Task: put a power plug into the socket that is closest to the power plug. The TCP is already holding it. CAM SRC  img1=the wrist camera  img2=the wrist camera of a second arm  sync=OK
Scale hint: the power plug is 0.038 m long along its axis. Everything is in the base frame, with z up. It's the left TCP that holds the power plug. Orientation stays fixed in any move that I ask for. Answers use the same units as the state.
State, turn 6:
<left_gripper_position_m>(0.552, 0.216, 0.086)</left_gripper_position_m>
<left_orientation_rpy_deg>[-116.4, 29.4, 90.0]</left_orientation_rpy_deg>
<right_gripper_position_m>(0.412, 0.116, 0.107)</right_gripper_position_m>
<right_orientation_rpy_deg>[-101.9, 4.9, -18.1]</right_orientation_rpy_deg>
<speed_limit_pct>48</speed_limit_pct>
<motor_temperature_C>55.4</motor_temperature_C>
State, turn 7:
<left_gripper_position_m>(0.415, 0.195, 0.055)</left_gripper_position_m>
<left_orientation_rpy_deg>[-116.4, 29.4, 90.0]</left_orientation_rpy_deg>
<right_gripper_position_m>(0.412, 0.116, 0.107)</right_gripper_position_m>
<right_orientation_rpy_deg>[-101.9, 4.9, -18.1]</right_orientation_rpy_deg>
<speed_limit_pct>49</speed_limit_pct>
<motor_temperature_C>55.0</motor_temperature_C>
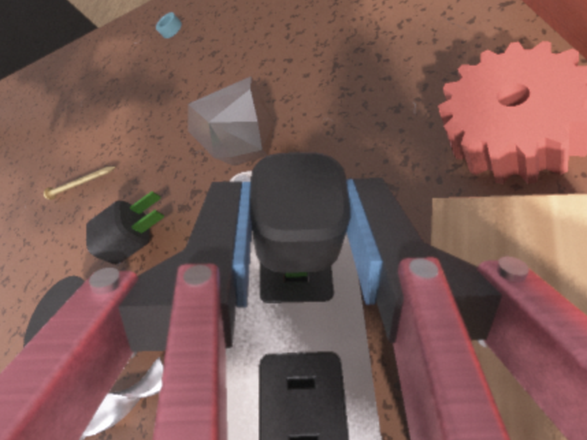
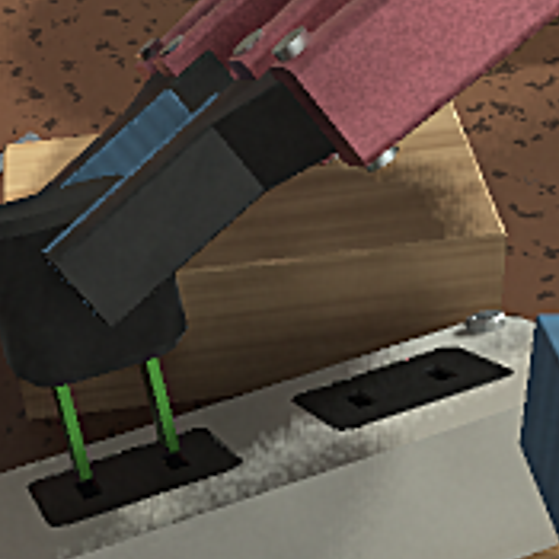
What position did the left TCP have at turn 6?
(0.552, 0.216, 0.086)
